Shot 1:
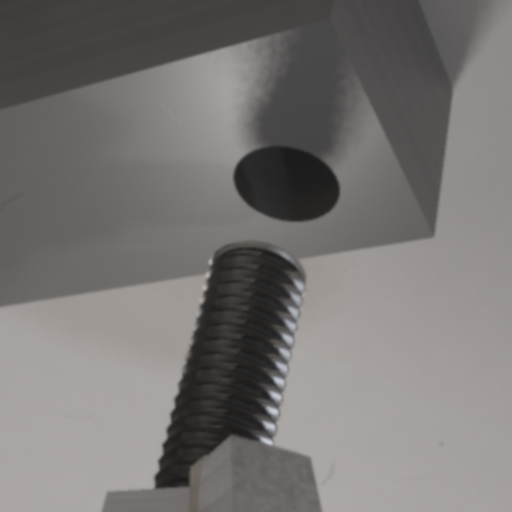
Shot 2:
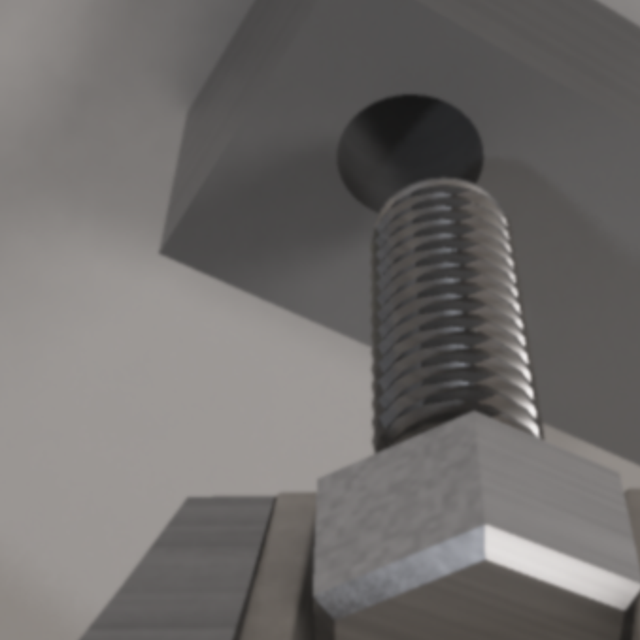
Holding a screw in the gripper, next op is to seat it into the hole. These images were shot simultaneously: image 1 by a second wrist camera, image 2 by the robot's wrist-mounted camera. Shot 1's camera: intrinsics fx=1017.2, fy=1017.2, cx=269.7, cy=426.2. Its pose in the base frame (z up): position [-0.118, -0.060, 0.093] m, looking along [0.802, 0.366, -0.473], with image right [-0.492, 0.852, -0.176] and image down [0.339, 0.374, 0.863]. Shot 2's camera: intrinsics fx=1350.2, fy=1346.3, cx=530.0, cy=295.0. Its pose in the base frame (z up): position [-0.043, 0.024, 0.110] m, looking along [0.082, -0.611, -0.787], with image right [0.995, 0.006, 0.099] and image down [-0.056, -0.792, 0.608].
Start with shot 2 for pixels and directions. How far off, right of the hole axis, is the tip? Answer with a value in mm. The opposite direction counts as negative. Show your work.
Tip at [441, 233], hole at [410, 158]
Gap along the axis ≈ 10.0 mm
Pushed straight in, it lands at [435, 158]
Its miss has a component of 24.6 px right
Scale that way ≈ 13.24 px/mm
Offset = 24.6 / 13.24 = 1.9 mm
Answer: +1.9
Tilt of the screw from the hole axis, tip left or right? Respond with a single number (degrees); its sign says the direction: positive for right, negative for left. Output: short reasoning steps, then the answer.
Tip at [441, 233]
30 mm back along its center line: [468, 560]
If it were straight, that would be at [468, 560]
The difference has a component of 0.0 px left
At about 19.08 px/mm, that's 0.0 / 19.08 = 0.0 mm
Its tail end leans asin(0.0 / 30) = 0° that way
Answer: 0
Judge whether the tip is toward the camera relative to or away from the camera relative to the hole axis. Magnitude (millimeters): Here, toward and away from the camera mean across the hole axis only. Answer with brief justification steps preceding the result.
Shot 2: tip at [441, 233], hole at [410, 158]
Shot 1: tip at [259, 270], hole at [286, 185]
Let g be the gap along the axis, d the offset away from shot 2's camera, and s the offset to the right in shot 2
s ≈ 1.9 mm
In shot 2 it looks 5.3 mm out along the axis: 0.53 g + 0.85 d - 0.01 s = 5.3
In shot 1 it looks 8.6 mm out along the axis: 0.75 g - 0.24 d + 0.62 s = 8.6
Solving: g = 9.9 mm, d = 0.1 mm
Answer: away, 0.1 mm
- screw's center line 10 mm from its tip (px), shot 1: [239, 354]
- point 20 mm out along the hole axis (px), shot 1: [250, 346]
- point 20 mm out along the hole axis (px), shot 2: [420, 323]
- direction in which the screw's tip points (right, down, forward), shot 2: [-0.10, -0.61, 0.79]
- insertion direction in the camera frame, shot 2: [-0.10, -0.61, 0.79]
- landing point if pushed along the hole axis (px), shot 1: [276, 194]
